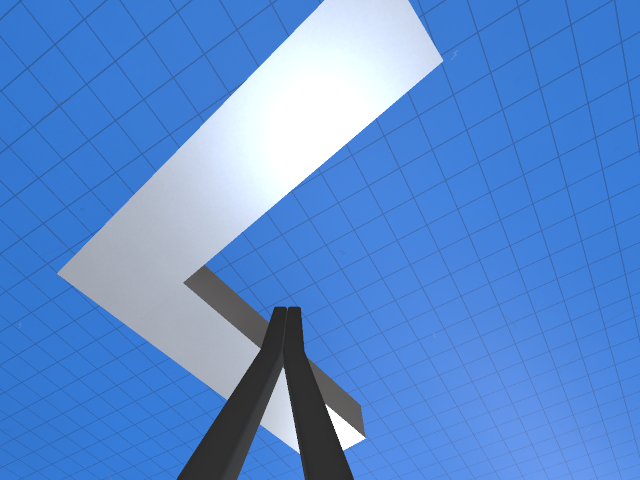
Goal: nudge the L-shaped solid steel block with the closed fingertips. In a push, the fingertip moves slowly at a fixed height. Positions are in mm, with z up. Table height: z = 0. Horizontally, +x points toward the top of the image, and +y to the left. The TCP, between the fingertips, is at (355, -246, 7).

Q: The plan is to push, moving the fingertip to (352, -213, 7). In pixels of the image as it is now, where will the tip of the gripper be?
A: (198, 323)

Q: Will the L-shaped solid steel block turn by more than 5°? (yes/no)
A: yes

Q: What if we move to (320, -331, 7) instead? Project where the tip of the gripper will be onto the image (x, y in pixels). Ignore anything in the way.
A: (499, 384)
